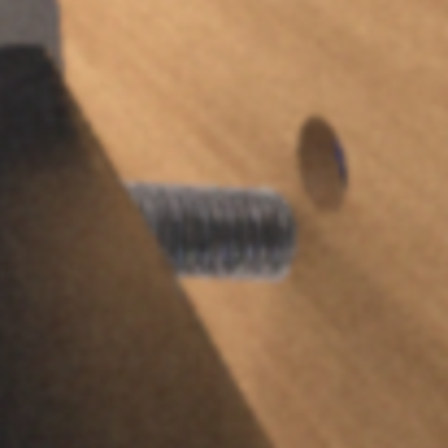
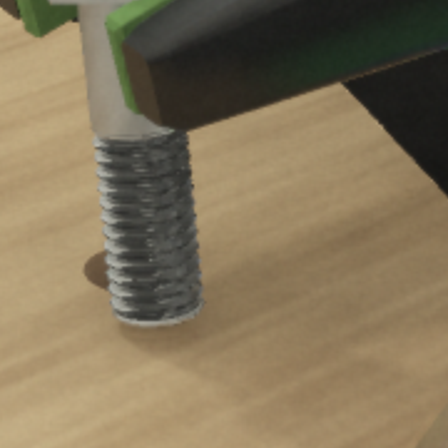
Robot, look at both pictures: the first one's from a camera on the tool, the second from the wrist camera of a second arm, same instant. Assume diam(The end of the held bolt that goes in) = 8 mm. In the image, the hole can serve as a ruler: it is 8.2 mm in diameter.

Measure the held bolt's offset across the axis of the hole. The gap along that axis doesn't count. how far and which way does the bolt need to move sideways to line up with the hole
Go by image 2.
2.4 mm left
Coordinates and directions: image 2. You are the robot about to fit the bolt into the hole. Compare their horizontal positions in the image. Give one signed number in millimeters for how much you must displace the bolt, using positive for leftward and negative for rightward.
+2.4 mm
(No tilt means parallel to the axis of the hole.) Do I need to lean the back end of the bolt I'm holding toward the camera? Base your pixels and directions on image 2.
Yes.
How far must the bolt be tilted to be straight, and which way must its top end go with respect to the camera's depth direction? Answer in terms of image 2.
8 degrees, top end toward the camera
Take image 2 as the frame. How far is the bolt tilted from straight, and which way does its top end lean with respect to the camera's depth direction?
8 degrees, top end away from the camera
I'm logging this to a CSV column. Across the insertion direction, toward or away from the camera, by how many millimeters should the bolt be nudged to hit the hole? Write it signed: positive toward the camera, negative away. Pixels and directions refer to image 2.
-9.2
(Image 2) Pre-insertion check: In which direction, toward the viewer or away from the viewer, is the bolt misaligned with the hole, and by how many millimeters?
Toward the viewer, 9.2 mm
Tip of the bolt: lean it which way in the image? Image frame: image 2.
Left
